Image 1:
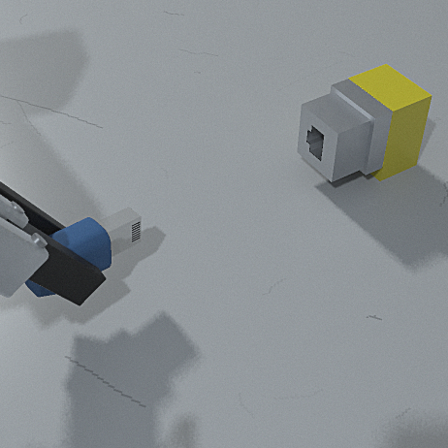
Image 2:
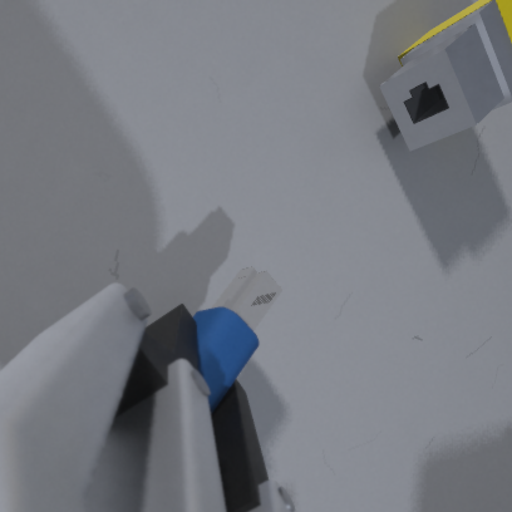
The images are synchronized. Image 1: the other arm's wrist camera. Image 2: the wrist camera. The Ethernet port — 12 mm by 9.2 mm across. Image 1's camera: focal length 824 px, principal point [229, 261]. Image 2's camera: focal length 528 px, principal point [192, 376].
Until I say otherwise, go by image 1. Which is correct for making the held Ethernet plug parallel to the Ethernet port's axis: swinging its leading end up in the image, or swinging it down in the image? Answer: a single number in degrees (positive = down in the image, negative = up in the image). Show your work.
Leading end at [135, 224]
20 mm back along its center line: [87, 248]
If it were straight, that would be at [82, 245]
The difference has a component of 3.6 px down in the image
At about 3.01 px/mm, that's 3.6 / 3.01 = 1.2 mm
Its tail end leans asin(1.2 / 20) = 3° that way, so its leading end points up in the image
=> 3
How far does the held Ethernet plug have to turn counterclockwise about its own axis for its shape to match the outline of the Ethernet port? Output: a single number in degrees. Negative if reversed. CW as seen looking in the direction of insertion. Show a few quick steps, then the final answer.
Across its leading end, its midline runs from [127, 217] to [143, 230]
Matched to the Ethernet port, that would run from [127, 217] to [143, 230]
So it's rolled about 0°
=> 0
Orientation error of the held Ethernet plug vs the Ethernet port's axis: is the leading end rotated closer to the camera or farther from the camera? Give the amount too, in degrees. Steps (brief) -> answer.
Leading end at [135, 224]
20 mm back along its center line: [87, 248]
If it were straight, that would be at [82, 245]
The difference has a component of 2.5 px closer to the camera
At about 0.78 px/mm, that's 2.5 / 0.78 = 3.2 mm
Its tail end leans asin(3.2 / 20) = 9° that way, so its leading end points farther from the camera
=> Farther, 9°
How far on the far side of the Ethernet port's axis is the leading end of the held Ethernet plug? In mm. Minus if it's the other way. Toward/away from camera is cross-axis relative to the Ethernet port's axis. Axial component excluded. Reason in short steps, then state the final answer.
Image 1: leading end at [135, 224], Ethernet port at [316, 143]
Image 2: leading end at [260, 283], Ethernet port at [425, 104]
Let g be the gap along the axis, d the offset away from image 1's camera, and s the offset downward in image 1
s ≈ 2.1 mm
In image 1 it looks 67.5 mm out along the axis: 0.85 g + 0.53 d = 67.5
In image 2 it looks 5.7 mm across the axis (down is positive): -0.87 d + 0.5 s = 5.7
Solving: g = 82.7 mm, d = -5.3 mm
=> -5.3
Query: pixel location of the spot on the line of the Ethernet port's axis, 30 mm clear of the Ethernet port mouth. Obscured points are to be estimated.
[253, 169]
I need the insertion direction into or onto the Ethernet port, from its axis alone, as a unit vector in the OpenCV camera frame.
[0.83, -0.38, 0.40]
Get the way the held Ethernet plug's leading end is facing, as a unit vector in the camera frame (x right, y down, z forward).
[0.74, -0.42, 0.53]
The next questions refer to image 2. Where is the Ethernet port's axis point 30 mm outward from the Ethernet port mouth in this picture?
[367, 156]
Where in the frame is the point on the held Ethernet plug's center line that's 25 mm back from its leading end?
[204, 358]
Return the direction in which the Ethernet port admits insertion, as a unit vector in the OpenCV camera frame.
[0.69, -0.65, 0.32]
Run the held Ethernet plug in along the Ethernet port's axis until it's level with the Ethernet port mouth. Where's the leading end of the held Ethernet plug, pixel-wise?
[439, 117]
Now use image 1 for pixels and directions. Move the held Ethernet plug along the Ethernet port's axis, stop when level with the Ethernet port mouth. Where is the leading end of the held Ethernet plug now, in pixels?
[325, 145]
